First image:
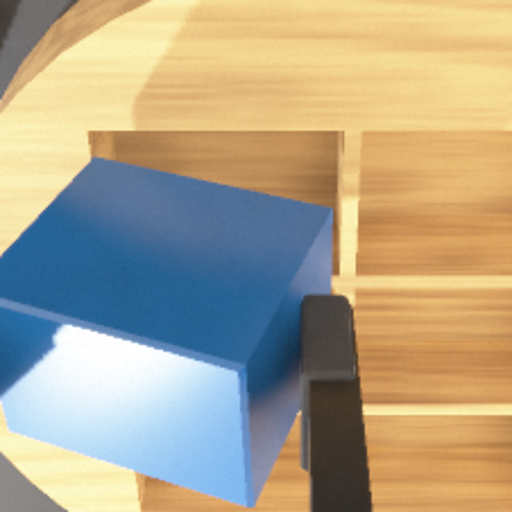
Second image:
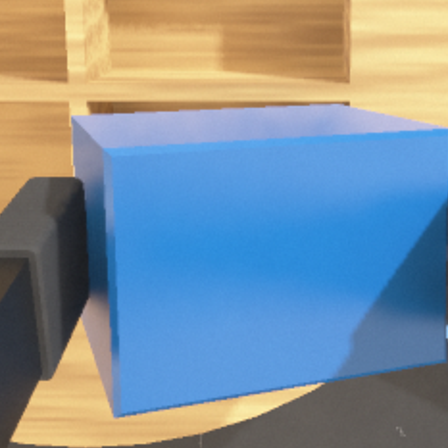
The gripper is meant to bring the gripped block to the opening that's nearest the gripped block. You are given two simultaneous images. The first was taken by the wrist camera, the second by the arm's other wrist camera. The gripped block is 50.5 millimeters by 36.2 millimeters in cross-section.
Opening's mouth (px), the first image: (219, 206)
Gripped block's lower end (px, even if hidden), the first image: (216, 249)
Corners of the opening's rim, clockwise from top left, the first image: (86, 130), (344, 130), (339, 275), (107, 275)
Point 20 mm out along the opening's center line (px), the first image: (213, 264)
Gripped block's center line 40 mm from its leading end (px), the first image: (121, 389)
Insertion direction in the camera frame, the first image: [0.00, -0.55, 0.83]
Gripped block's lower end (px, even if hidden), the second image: (213, 204)
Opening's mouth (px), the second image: (219, 193)
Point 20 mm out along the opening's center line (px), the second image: (210, 221)
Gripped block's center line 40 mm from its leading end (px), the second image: (285, 260)
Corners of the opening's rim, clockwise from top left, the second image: (86, 100), (350, 100), (347, 283), (95, 283)
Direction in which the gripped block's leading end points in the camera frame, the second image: [-0.35, -0.12, 0.93]
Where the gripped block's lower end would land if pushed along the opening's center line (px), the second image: (219, 187)
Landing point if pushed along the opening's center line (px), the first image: (220, 211)
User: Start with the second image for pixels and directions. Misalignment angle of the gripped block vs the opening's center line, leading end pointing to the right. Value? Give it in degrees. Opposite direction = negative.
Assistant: -18
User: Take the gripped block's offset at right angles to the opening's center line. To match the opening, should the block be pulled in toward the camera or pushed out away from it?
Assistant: Pushed out
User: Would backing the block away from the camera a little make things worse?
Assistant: No
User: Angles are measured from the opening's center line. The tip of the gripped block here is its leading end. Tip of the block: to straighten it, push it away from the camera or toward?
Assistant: Toward
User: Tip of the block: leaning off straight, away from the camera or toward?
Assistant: Away
